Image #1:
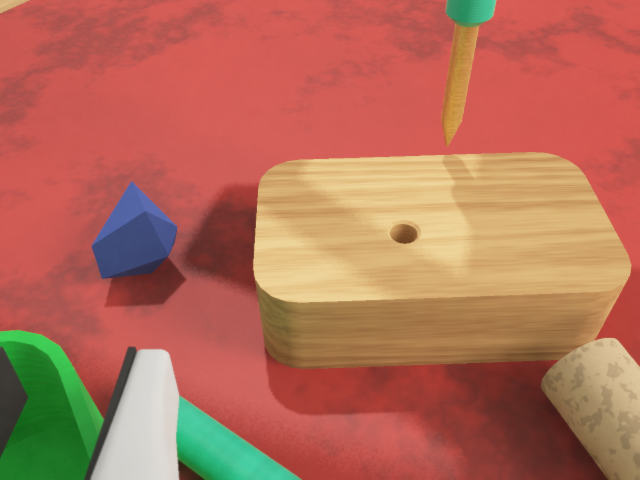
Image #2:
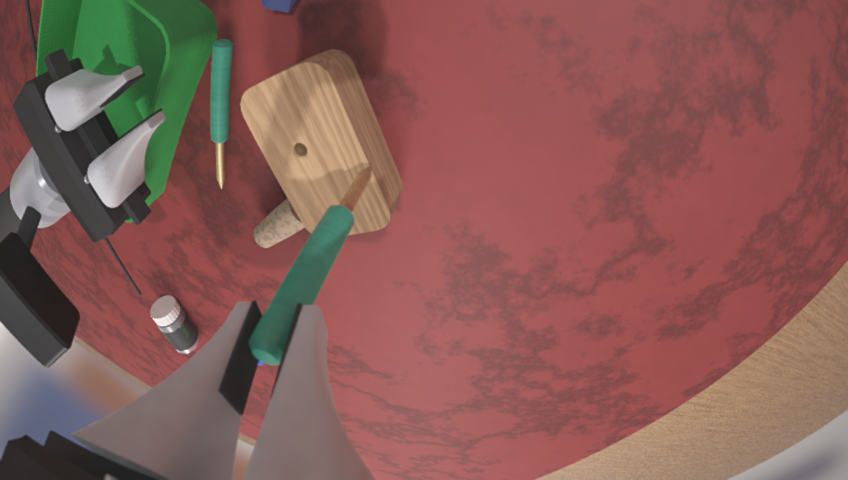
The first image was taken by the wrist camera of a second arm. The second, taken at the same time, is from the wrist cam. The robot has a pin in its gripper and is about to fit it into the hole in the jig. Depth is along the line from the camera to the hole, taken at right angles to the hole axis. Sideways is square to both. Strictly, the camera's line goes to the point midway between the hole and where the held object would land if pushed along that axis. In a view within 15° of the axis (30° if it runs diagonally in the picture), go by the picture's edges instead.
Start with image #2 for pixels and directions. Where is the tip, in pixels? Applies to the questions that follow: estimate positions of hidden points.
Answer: (370, 166)
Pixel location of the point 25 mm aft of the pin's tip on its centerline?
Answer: (352, 196)
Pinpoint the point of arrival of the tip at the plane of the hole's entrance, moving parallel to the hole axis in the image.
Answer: (372, 163)
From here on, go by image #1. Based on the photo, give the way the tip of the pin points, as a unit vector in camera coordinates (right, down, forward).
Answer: [0.02, 0.70, 0.71]
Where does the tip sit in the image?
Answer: (447, 145)
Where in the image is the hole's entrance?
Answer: (403, 231)
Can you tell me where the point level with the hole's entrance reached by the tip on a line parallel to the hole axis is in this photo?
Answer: (445, 151)
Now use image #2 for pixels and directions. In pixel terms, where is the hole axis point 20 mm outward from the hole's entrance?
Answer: (279, 171)
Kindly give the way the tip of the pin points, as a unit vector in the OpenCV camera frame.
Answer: [0.17, -0.63, 0.76]
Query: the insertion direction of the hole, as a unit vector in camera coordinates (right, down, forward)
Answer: [0.17, -0.63, 0.76]
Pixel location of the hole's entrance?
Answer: (299, 150)
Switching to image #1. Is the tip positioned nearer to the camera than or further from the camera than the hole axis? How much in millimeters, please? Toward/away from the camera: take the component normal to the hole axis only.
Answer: 35.2 mm further
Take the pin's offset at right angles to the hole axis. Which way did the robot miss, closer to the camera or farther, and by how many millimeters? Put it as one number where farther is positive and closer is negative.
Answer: +35.2 mm
